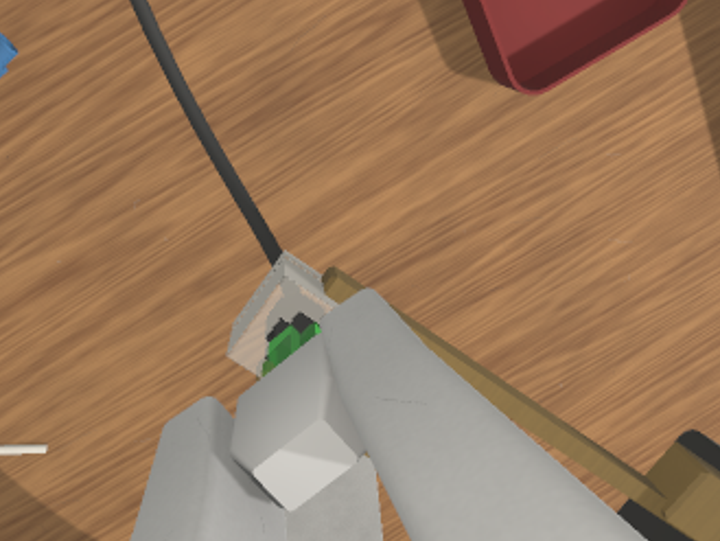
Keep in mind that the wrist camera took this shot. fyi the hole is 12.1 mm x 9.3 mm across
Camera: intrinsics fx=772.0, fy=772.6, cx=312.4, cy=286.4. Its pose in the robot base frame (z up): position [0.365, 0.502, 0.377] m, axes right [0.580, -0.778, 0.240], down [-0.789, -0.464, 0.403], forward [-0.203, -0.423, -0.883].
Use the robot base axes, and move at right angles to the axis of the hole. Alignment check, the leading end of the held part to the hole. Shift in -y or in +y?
-y

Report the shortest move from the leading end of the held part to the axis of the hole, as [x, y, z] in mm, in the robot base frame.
[-5.2, -2.8, 0.7]

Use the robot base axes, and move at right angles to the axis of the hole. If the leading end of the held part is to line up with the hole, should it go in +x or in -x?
-x

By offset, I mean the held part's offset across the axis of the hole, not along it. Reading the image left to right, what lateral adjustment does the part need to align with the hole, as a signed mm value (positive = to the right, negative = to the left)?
-0.8 mm

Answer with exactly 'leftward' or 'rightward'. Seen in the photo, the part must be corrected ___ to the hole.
leftward

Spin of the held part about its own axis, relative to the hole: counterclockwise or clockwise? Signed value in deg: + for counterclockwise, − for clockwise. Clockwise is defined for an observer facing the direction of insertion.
-15

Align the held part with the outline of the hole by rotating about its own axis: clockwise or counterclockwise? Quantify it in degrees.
counterclockwise, 15°

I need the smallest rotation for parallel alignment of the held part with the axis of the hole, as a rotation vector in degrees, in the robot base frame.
[0, 0, 0]

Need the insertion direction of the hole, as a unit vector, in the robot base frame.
[0.00, -0.26, -0.97]

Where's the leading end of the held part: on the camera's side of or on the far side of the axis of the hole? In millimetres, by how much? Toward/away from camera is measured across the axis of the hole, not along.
camera's side, 5.9 mm

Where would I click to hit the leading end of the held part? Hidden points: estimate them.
(300, 356)

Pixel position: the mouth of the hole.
(296, 344)

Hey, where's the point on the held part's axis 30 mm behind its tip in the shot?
(304, 435)

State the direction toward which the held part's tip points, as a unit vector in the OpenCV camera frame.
[-0.03, -0.27, 0.96]

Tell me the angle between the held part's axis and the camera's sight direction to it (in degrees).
21°

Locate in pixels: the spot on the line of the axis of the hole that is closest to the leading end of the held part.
(297, 388)

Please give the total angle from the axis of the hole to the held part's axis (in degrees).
0°

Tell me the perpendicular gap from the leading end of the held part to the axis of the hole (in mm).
6.0 mm
